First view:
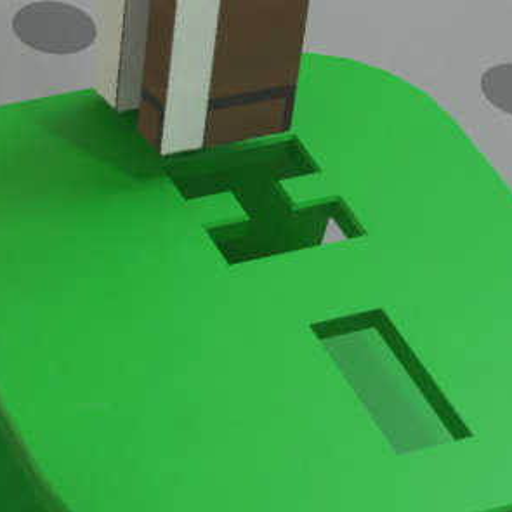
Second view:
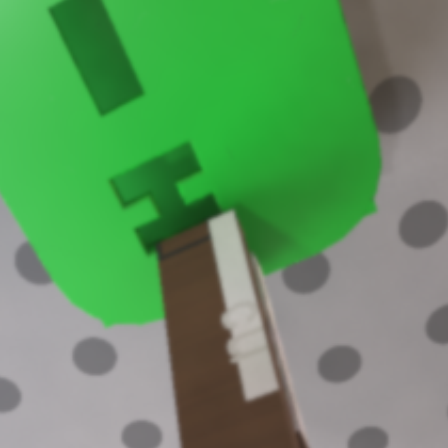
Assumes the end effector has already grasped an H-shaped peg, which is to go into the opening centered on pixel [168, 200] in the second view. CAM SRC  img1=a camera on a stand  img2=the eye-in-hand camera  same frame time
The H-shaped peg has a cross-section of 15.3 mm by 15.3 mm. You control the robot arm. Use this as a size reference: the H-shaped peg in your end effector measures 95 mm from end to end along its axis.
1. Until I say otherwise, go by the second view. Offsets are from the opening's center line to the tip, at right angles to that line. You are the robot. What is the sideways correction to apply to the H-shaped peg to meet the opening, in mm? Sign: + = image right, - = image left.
-7 mm
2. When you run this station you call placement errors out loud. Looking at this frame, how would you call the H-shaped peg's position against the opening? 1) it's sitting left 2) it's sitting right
2
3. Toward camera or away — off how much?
11 mm away from the camera.
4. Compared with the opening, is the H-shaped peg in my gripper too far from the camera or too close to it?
It's too far from the camera.
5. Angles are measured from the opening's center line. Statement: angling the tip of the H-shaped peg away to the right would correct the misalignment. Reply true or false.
true
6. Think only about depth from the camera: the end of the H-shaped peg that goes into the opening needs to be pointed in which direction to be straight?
Away from the camera
